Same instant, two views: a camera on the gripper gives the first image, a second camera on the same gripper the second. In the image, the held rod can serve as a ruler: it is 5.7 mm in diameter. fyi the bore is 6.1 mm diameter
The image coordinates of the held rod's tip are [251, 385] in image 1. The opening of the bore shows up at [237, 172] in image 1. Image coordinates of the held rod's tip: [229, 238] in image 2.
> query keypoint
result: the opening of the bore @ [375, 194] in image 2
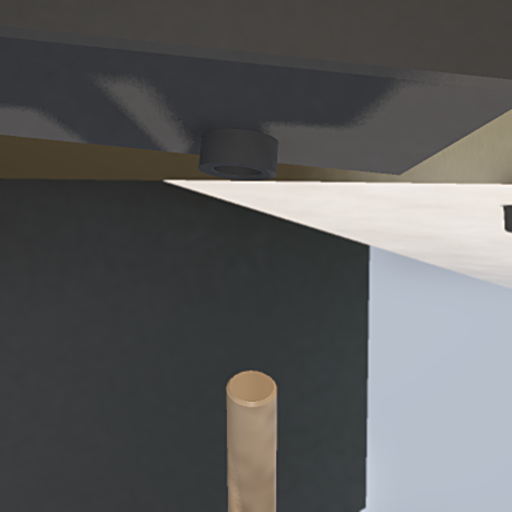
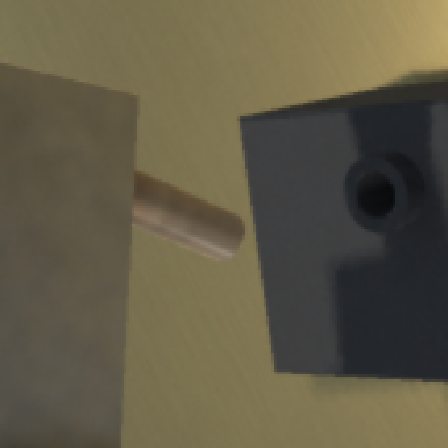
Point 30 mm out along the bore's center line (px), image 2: [222, 245]
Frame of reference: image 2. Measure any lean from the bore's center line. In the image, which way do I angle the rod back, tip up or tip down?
Tip up
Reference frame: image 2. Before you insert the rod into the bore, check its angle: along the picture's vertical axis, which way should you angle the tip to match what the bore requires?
Up
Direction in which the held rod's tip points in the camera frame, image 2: [0.64, 0.38, 0.67]
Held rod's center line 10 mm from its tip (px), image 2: [163, 210]
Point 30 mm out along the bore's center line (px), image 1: [213, 436]
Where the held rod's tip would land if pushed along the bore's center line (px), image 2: [351, 198]
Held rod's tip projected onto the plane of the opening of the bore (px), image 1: [267, 174]
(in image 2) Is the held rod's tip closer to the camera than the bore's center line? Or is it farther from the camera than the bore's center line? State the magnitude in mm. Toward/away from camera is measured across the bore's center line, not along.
3.8 mm farther
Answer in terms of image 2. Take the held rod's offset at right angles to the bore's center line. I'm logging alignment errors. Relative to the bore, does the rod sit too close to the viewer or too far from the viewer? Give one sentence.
It sits too far from the viewer.
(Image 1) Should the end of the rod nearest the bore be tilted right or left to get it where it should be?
right
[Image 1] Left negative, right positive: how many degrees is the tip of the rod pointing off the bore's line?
-5°
